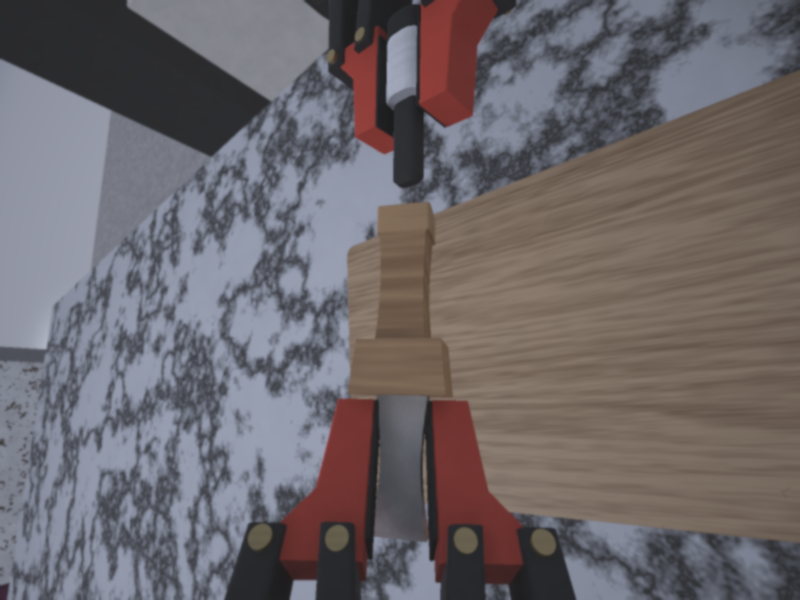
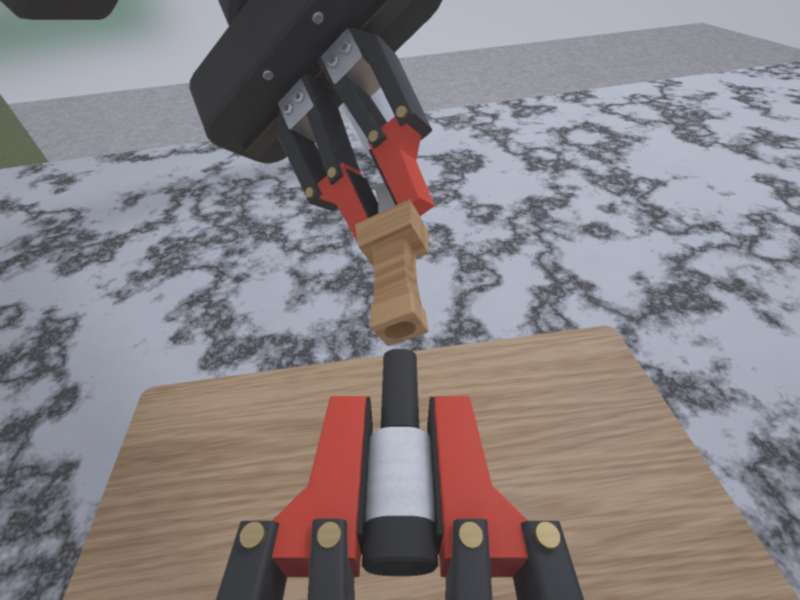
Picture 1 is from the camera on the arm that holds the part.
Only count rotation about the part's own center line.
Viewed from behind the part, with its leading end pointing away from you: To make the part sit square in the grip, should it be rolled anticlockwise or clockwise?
Clockwise
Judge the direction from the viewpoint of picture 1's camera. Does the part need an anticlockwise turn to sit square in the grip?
No
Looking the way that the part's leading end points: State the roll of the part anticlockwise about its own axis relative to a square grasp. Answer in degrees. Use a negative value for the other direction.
13
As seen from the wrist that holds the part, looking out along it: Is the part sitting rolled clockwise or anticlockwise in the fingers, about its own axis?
Anticlockwise
